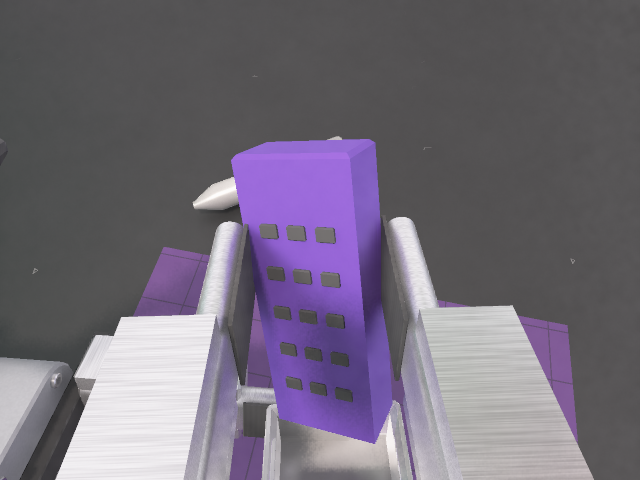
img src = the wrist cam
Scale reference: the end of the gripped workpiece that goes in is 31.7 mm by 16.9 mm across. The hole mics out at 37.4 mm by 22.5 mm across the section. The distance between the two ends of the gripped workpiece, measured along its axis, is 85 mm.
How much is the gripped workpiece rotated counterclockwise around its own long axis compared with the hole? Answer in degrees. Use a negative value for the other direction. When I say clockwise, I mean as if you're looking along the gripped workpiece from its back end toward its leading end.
-26
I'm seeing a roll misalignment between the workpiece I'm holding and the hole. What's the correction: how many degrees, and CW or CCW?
26° CCW
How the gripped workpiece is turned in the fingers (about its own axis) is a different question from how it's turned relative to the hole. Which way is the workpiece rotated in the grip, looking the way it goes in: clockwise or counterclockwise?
clockwise
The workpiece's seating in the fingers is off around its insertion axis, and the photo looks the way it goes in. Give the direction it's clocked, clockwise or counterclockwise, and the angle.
clockwise, 26°
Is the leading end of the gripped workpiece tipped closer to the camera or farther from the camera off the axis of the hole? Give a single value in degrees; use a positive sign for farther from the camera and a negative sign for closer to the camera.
-17
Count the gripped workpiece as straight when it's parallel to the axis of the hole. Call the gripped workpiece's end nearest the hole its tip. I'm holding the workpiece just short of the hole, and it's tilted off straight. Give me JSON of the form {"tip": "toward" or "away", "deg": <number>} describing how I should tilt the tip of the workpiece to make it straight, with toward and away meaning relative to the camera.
{"tip": "away", "deg": 17}
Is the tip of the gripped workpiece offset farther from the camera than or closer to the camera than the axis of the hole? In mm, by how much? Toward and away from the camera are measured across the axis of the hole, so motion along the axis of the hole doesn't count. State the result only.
7.1 mm farther
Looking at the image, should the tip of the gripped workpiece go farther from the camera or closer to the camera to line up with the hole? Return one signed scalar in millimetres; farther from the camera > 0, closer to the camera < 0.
-7.1
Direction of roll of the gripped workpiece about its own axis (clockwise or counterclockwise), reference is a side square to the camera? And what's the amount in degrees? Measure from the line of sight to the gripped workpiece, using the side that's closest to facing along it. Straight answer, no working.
29 deg clockwise
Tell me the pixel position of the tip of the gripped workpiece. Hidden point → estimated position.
[336, 414]
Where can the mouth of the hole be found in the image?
[335, 444]
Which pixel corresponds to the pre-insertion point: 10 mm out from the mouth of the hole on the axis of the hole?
[335, 427]
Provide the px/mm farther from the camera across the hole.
3.1
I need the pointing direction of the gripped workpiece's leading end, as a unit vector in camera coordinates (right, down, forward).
[0.11, 0.92, 0.38]
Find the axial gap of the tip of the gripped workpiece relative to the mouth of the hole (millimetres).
5.3
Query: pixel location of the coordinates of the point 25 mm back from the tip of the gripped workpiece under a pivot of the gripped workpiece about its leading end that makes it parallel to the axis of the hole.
[336, 366]
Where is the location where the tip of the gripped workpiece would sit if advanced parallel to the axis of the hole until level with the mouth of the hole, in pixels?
[336, 423]
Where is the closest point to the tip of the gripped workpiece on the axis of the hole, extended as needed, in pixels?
[335, 435]
